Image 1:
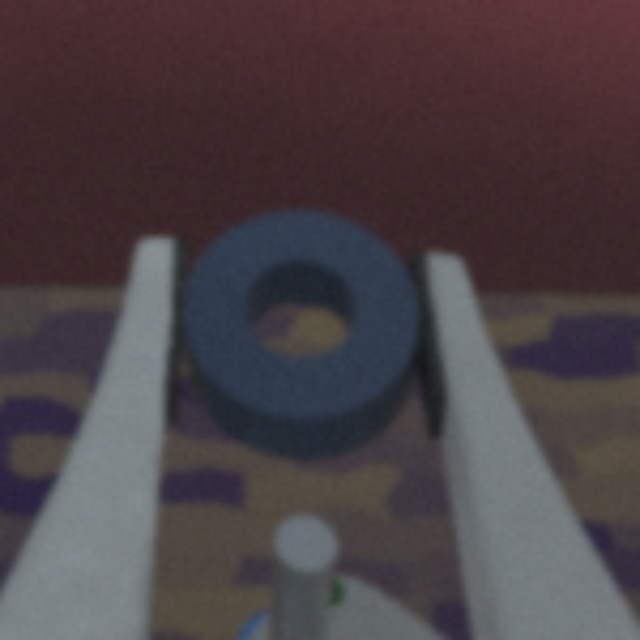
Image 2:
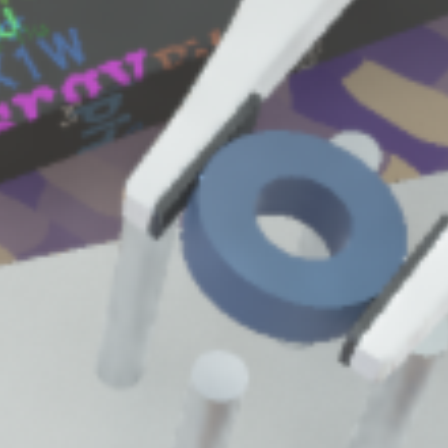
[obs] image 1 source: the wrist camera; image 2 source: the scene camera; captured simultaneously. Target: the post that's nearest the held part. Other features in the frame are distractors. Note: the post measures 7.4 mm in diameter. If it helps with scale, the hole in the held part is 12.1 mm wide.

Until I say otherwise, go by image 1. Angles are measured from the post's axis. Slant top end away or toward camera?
away
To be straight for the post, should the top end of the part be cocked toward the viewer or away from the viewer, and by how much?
Away from the viewer, 11°
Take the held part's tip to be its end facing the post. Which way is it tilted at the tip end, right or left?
right
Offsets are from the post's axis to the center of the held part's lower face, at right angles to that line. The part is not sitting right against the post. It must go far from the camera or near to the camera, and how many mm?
Far from the camera, by 2.2 mm.
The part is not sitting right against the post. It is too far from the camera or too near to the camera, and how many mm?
Too near to the camera, by 2.2 mm.
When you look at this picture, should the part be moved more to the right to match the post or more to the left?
right
